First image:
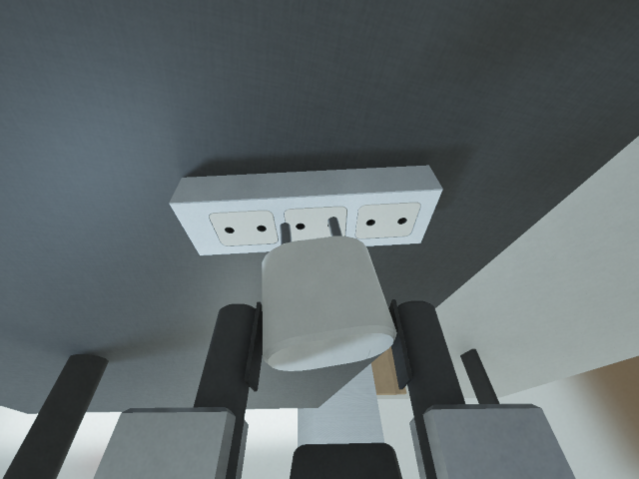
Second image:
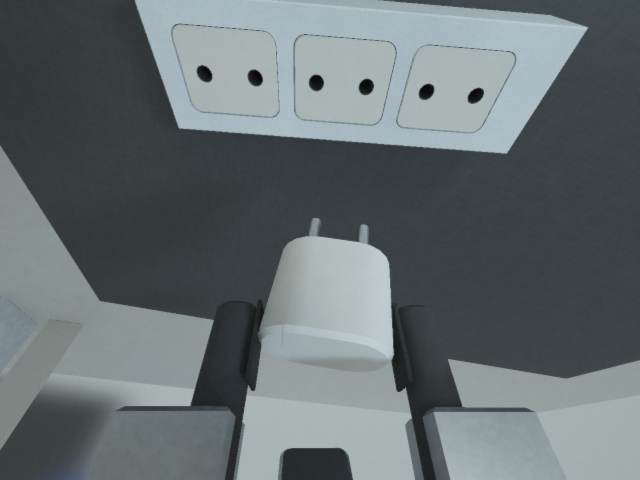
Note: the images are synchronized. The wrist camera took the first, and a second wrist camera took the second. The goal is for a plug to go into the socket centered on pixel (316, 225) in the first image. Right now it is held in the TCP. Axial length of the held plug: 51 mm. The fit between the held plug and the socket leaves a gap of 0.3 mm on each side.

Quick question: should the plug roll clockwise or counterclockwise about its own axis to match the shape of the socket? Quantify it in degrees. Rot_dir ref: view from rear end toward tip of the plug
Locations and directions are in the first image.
0.0°

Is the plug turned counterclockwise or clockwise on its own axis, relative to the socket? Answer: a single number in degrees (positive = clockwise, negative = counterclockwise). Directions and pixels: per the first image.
0.0

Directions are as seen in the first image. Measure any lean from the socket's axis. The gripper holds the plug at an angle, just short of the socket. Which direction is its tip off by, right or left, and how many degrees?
Left, 5.5 degrees

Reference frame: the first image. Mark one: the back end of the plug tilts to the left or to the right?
right

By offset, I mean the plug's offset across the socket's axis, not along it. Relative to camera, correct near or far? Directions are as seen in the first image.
Far

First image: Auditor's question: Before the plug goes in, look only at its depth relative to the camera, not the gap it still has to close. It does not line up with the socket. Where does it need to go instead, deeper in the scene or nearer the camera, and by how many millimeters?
Deeper in the scene, 38.5 mm

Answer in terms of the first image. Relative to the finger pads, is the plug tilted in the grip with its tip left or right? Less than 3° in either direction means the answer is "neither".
Left
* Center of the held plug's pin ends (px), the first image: (308, 222)
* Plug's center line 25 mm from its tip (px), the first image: (318, 275)
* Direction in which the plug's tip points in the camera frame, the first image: [-0.15, -0.74, 0.65]
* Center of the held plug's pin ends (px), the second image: (339, 224)
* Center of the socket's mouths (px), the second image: (341, 85)
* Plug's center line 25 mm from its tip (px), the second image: (333, 276)
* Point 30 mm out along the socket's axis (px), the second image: (342, 119)
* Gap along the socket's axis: 35.9 mm
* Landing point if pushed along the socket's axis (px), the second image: (338, 172)
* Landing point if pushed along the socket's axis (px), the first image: (306, 170)
